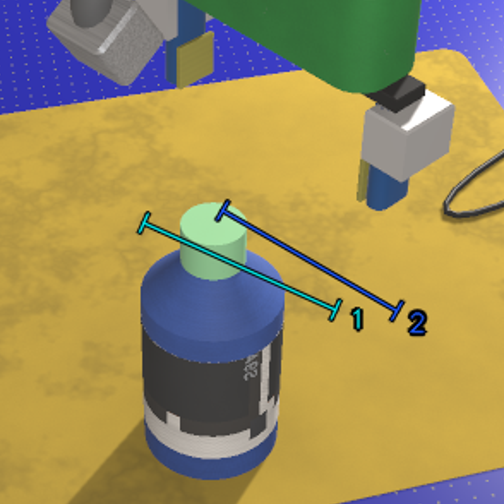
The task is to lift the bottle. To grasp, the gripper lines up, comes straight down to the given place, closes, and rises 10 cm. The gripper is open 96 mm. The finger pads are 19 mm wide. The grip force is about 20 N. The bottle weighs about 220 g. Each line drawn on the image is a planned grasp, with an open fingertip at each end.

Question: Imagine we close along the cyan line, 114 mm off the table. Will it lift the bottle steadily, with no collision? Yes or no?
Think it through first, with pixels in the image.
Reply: Open fingertips: (143, 223) and (335, 309)
Way in: clear.
The fingers overlap it by 13 mm from their tips.
Width at the pads: 29 mm
Once gripped, the pads press on it head-on.
Weight: about 220 g
Center of mass: (212, 351), 4 mm horizontally from the middle of where it's gripped
The pads can hold that.
Answer: Yes
